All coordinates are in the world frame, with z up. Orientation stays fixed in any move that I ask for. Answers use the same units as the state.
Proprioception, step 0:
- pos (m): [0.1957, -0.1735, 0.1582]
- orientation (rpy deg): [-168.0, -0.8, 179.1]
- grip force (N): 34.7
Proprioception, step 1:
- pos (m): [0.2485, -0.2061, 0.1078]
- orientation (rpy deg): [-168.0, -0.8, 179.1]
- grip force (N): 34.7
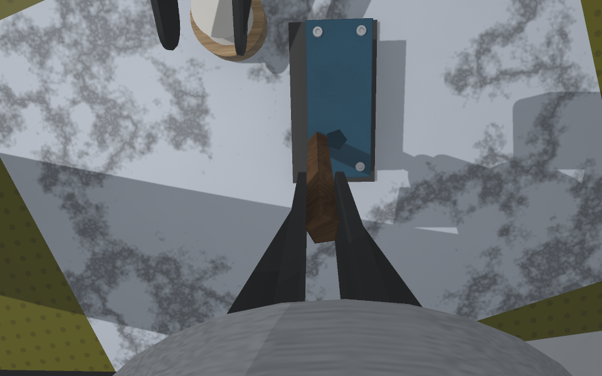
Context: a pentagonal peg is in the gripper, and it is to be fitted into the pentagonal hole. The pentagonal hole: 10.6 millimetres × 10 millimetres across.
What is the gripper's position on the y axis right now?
-0.2061
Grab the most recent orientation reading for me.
[-168.0, -0.8, 179.1]
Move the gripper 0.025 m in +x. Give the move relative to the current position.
[0.0250, 0.0000, 0.0000]
